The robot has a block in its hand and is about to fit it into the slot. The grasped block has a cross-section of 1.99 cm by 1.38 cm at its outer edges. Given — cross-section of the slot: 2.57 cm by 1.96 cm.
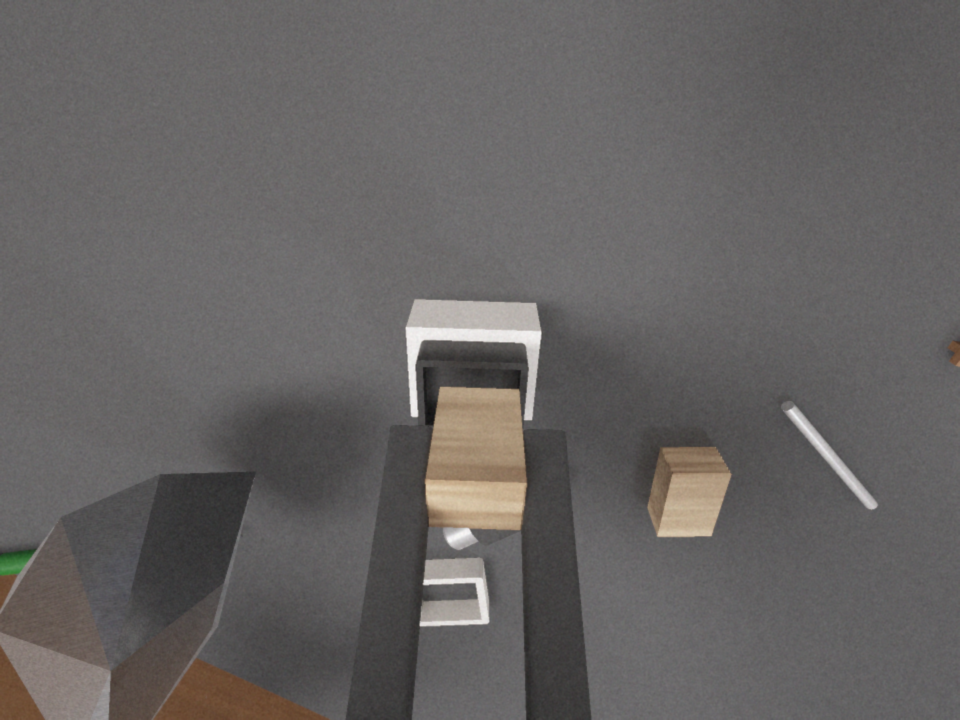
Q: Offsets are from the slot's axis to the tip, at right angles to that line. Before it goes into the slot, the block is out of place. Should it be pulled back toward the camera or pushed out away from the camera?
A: Pushed out
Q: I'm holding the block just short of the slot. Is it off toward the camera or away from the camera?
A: It's off toward the camera.
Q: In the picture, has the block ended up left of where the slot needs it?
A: No
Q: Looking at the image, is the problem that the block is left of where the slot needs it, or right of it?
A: It's right of it.
